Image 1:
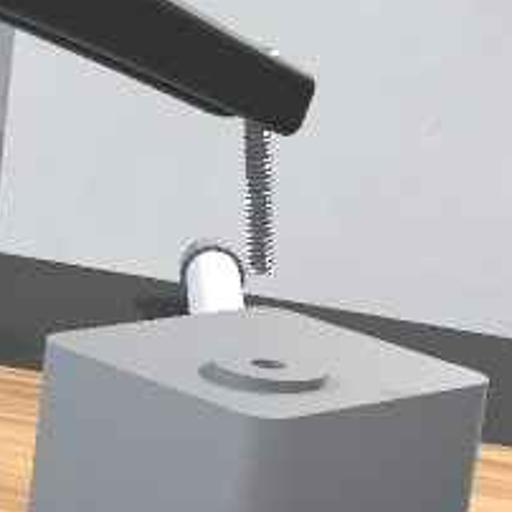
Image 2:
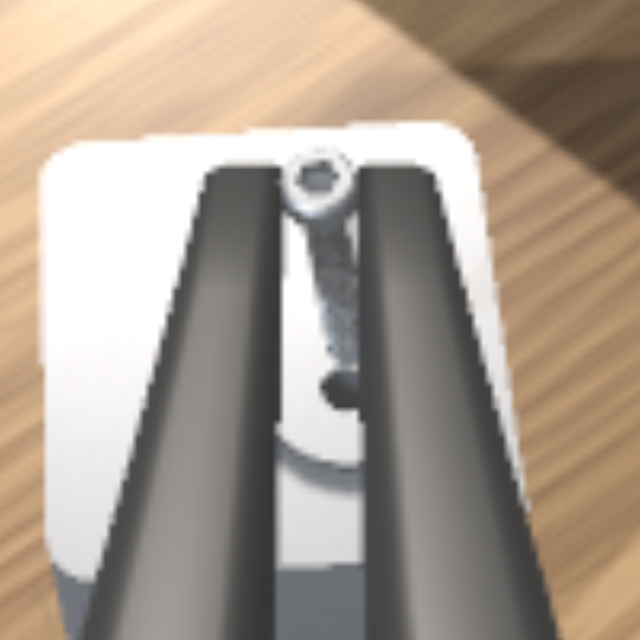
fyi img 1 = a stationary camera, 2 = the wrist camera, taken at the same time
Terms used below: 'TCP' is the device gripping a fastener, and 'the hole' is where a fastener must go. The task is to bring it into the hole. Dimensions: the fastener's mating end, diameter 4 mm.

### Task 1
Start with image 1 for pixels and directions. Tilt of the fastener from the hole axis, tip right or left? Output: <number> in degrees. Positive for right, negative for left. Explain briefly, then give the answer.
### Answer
Tip at (260, 271)
10 mm back along its center line: (258, 200)
If it were straight, that would be at (269, 201)
The difference has a component of 10.2 px left
At about 7.31 px/mm, that's 10.2 / 7.31 = 1.4 mm
Its tail end leans asin(1.4 / 10) = 8° that way, so its tip points right
Final answer: 8
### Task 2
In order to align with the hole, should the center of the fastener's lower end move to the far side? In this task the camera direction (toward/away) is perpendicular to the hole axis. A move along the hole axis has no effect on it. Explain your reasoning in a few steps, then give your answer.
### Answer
Image 1: tip at (260, 271), hole at (268, 364)
Image 2: tip at (348, 348), hole at (346, 388)
Let g be the gap along the axis, d the offset away from image 1's camera, and s the offset to the right in image 1
s ≈ -2.9 mm
In image 1 it looks 12.6 mm out along the axis: 0.97 g + 0.25 d = 12.6
In image 2 it looks 0.1 mm across the axis (right is positive): -0.72 d + 0.69 s = 0.1
Solving: g = 13.7 mm, d = -2.9 mm
Final answer: Yes
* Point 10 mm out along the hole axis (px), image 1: (277, 295)
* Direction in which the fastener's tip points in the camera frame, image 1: [0.04, 0.96, 0.26]
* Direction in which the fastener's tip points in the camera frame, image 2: [0.09, 0.47, 0.88]
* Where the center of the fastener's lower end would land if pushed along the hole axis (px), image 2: (347, 424)
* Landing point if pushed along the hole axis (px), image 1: (247, 366)
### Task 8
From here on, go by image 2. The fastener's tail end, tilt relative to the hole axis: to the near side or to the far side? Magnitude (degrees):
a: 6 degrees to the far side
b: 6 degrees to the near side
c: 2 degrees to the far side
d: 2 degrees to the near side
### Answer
b
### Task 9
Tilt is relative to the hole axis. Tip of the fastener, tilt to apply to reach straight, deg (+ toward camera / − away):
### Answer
6°
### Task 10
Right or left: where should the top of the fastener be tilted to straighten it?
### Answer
right
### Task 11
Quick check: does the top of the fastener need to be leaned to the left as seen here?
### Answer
No.
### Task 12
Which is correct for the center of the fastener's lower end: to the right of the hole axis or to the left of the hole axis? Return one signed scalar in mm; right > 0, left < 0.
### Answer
0.1
